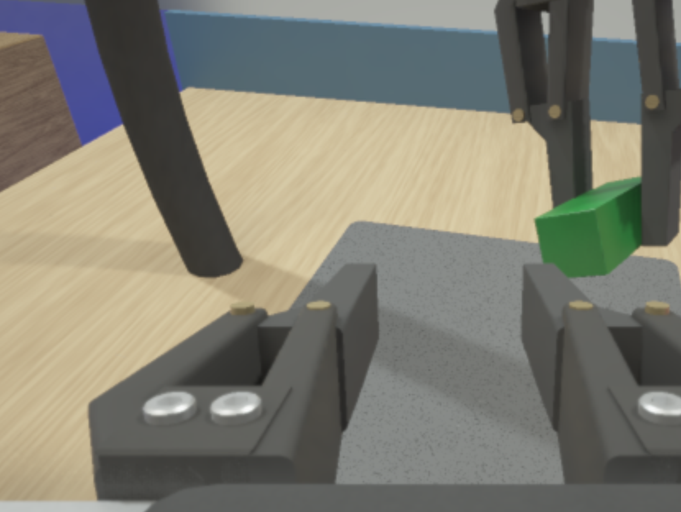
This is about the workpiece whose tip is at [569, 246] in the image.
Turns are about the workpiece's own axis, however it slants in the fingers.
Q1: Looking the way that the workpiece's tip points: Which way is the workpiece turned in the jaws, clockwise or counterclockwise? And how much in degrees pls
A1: Clockwise, 9 deg

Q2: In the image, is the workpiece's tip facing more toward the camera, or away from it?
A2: Toward

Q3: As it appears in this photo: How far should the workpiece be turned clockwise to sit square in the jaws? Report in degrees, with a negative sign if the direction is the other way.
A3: +9

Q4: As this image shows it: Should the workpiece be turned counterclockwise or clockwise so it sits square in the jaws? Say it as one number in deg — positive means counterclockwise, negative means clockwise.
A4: -9
